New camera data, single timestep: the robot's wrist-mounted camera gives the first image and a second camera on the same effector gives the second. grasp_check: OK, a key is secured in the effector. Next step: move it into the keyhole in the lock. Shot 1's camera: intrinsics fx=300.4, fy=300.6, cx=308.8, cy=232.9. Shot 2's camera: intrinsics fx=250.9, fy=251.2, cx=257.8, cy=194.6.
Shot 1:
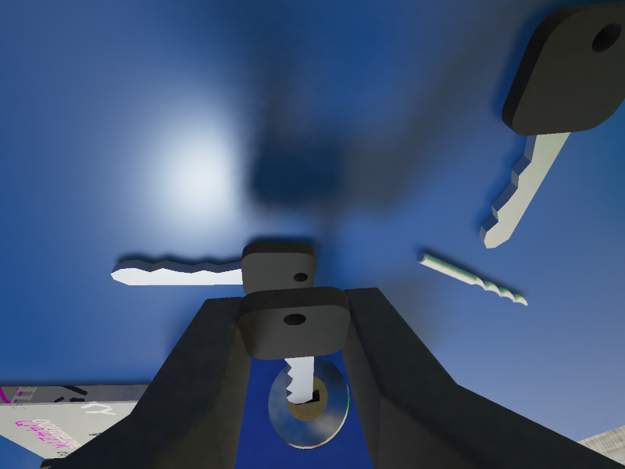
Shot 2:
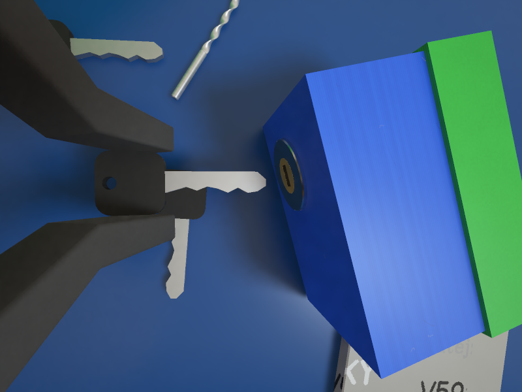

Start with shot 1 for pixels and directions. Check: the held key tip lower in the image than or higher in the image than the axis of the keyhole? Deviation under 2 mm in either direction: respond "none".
lower
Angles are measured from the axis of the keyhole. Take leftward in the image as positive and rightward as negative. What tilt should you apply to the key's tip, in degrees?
-15°
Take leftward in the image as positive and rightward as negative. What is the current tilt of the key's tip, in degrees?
15°
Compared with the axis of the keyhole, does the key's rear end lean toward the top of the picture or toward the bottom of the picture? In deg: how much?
0°
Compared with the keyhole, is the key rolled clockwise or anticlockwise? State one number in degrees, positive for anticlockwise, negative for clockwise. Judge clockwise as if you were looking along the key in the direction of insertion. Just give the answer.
0
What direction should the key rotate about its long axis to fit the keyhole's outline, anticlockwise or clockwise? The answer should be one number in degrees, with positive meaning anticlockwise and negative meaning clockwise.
0
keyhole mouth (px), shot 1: (307, 397)
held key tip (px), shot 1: (299, 398)
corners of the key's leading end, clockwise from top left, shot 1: (295, 393), (302, 392), (303, 403), (295, 403)
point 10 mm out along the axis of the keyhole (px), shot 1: (298, 386)
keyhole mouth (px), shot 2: (286, 175)
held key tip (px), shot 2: (265, 182)
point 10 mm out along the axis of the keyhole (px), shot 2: (261, 182)
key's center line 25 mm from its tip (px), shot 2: (191, 183)
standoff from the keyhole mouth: 9 mm
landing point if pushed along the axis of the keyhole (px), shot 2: (289, 176)
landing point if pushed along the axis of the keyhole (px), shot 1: (307, 407)
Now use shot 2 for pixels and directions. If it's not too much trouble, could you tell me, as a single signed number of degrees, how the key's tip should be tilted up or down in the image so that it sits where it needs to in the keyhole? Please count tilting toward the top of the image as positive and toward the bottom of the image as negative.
+15°
